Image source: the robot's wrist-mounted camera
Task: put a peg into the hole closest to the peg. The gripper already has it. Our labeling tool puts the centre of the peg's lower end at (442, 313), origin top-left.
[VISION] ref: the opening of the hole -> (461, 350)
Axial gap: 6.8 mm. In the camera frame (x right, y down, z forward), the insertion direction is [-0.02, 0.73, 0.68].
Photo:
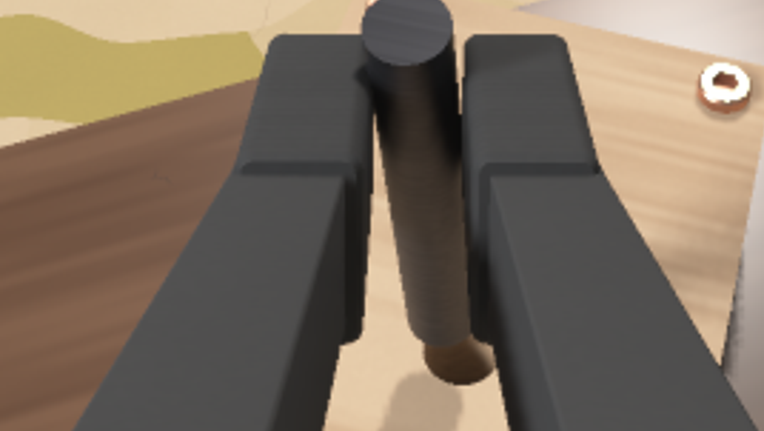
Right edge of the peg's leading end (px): (478, 313)
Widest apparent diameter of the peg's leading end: 72 px
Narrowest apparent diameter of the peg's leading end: 67 px
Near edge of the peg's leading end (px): (441, 347)
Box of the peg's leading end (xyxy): [407, 280, 478, 347]
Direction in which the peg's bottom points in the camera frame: [0.05, 0.65, 0.76]
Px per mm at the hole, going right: 9.7
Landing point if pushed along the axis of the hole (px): (441, 349)
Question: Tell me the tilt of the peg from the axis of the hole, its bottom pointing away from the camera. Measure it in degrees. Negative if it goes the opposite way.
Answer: 7
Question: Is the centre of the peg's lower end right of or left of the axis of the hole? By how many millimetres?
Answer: Left, 2 mm
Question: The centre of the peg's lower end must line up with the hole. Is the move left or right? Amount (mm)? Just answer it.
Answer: Right, 2 mm
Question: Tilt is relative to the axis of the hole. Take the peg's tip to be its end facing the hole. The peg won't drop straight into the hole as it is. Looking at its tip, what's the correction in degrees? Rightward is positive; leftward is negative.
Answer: -4°
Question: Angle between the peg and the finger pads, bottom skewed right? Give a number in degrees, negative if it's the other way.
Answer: 4
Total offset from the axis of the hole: 2 mm
